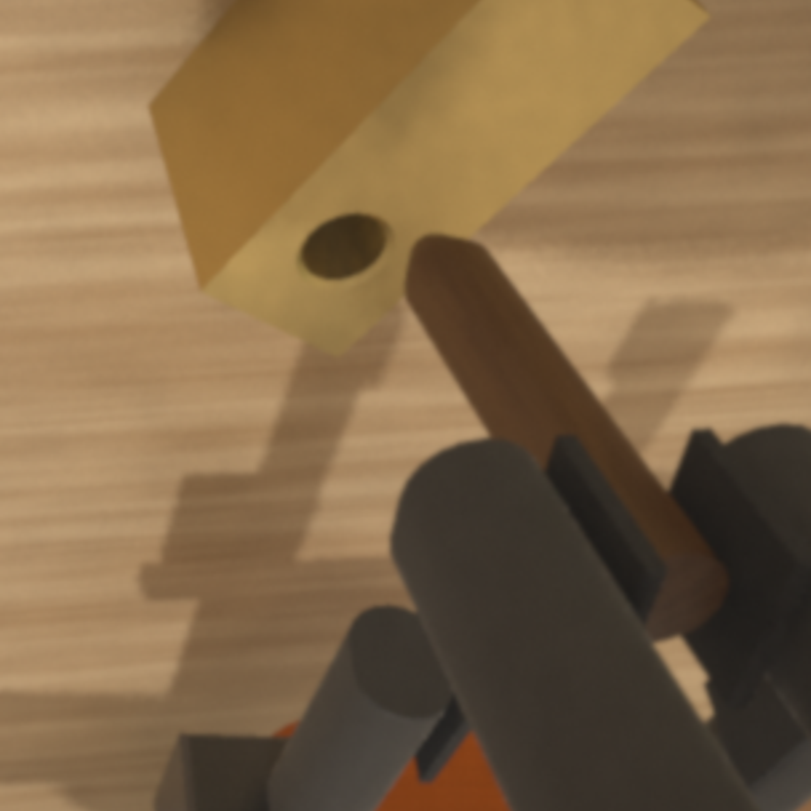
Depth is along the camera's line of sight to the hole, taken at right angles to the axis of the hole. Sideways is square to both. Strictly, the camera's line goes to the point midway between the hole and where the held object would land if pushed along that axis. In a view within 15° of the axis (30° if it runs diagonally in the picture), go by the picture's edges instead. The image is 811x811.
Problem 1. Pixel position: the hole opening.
(345, 252)

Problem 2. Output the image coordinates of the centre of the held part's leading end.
(430, 251)

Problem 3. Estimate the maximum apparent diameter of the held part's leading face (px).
45 px

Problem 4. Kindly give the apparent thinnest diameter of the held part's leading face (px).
34 px

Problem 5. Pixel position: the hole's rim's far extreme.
(358, 279)

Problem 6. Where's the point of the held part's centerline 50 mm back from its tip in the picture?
(658, 589)

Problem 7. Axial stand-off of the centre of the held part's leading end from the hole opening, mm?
12.4 mm

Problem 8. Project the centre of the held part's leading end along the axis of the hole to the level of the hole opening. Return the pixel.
(396, 177)

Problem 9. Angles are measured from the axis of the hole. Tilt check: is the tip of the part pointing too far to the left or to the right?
left

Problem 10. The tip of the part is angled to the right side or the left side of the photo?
It is angled to the left side.

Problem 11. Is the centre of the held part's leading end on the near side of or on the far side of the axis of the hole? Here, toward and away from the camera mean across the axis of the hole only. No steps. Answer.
near side

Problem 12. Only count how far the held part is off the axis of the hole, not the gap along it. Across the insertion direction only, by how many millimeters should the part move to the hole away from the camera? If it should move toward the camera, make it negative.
+7.1 mm

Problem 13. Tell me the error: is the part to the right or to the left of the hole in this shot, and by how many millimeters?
To the right, 8.0 millimeters

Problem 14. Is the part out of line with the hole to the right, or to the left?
right

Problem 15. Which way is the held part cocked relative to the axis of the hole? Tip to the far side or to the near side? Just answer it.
far side

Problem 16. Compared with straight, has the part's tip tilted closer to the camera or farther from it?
Farther from the camera.

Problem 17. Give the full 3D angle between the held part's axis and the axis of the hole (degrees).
10°
